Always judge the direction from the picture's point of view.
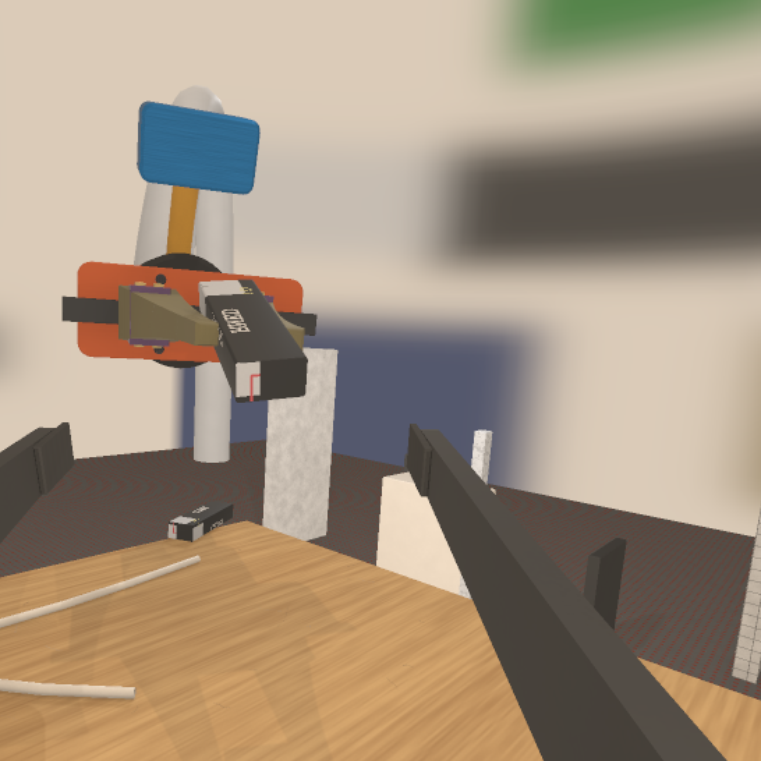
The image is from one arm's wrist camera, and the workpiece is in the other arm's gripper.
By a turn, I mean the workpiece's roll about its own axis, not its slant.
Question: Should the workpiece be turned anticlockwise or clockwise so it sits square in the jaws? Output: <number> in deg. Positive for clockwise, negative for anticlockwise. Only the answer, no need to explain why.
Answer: 8
